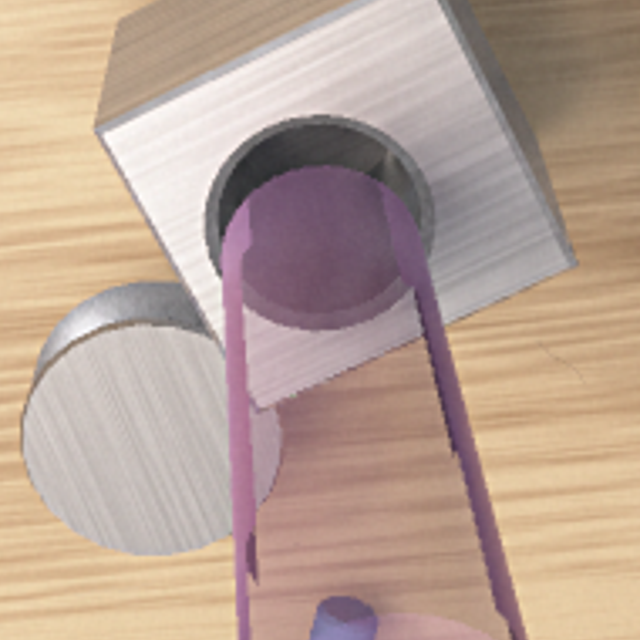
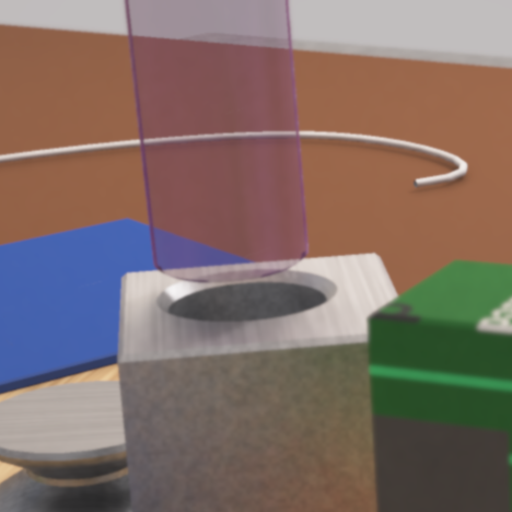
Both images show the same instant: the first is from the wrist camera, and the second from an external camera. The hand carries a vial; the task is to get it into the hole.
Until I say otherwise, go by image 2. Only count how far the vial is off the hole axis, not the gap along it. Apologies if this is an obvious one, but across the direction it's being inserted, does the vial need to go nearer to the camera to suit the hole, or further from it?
nearer
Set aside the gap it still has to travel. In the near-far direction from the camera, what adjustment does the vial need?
Move it nearer the camera.
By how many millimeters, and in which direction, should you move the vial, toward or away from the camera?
1 mm toward the camera
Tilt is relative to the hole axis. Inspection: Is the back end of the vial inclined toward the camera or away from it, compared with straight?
The back end is inclined 2° toward the camera.
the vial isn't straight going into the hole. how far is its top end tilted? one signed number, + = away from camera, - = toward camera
-2°
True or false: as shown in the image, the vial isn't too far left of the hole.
False
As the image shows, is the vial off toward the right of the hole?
No
